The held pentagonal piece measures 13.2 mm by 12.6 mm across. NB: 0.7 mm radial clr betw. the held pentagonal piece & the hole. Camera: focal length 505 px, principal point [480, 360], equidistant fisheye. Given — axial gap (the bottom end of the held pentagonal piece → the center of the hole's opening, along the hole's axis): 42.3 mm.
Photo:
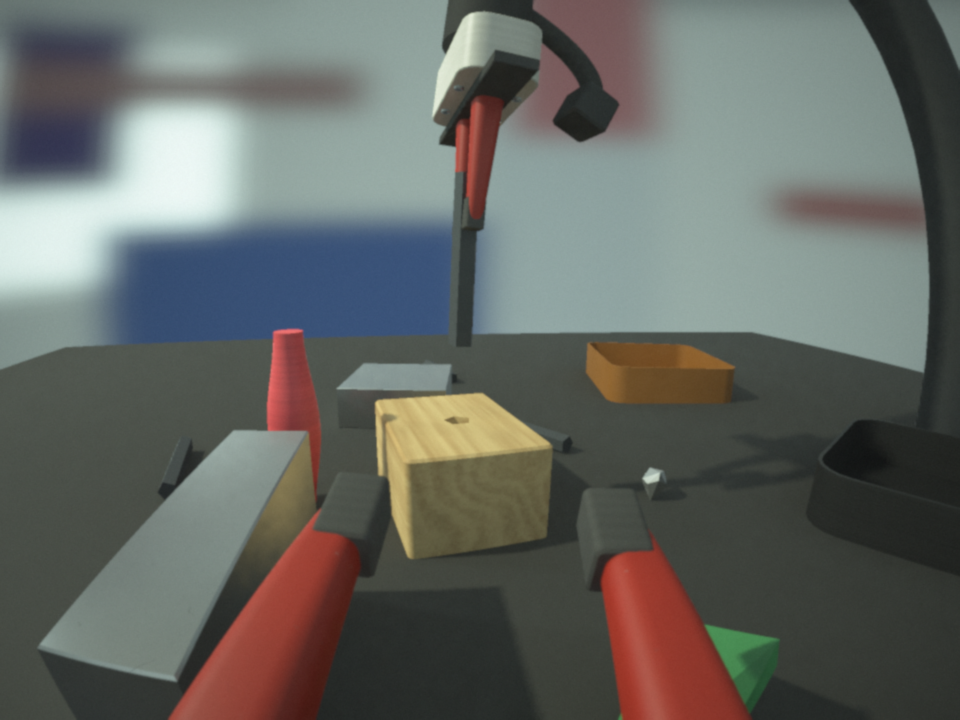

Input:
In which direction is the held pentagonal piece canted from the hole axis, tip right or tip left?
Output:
Left

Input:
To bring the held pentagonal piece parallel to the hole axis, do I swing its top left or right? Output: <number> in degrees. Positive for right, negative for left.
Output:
-2

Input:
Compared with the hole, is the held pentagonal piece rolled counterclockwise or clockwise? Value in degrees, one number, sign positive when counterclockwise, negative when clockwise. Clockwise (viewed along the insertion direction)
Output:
-3

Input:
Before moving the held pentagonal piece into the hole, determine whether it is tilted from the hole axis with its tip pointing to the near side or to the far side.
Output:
Far side

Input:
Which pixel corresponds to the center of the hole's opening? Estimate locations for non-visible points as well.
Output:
[457, 420]

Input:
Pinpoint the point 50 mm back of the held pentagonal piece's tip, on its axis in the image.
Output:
[464, 250]

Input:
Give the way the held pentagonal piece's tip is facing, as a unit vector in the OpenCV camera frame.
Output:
[-0.05, 0.96, 0.28]

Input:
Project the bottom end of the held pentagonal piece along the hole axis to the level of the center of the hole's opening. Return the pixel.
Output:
[460, 419]

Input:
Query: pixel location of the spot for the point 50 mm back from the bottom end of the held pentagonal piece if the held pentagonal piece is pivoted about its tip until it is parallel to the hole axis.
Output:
[461, 250]

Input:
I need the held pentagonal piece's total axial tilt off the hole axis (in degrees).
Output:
6 degrees
